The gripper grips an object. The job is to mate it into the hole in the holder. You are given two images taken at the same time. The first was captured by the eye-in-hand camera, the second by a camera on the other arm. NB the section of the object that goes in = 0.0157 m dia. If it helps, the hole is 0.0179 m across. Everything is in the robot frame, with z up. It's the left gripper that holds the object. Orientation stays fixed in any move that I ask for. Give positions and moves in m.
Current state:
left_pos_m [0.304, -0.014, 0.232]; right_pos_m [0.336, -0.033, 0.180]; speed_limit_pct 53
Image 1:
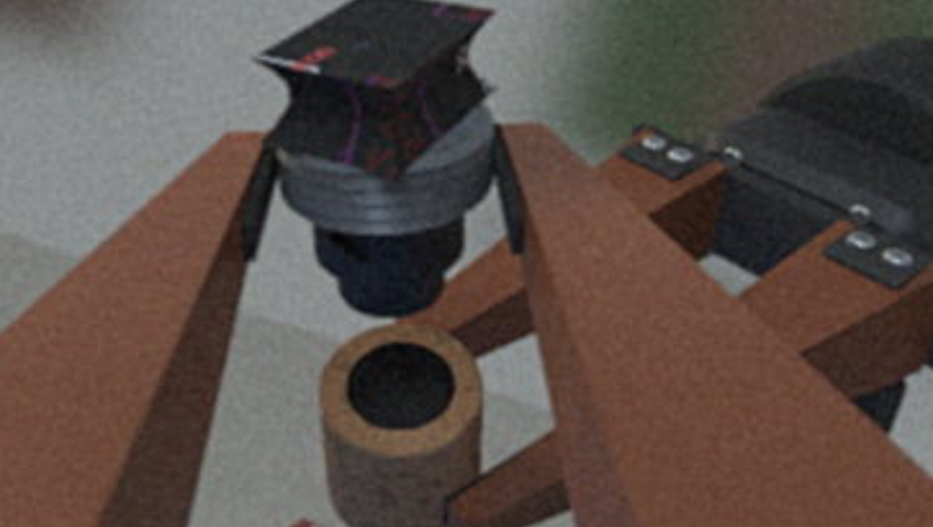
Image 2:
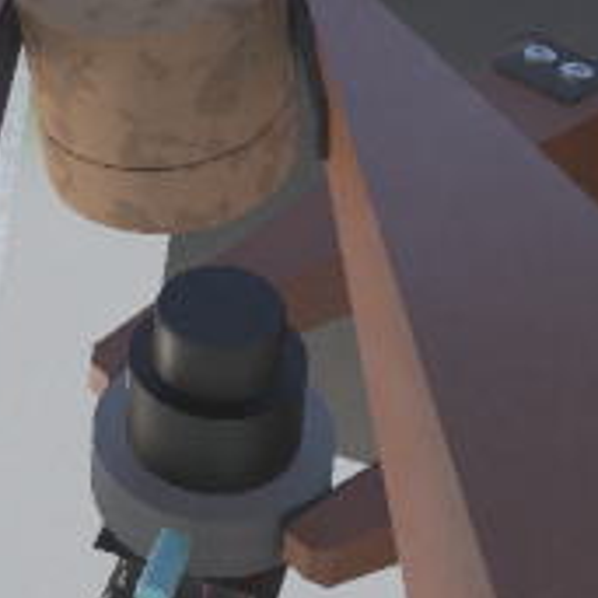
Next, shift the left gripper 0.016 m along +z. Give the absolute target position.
[0.304, -0.014, 0.248]
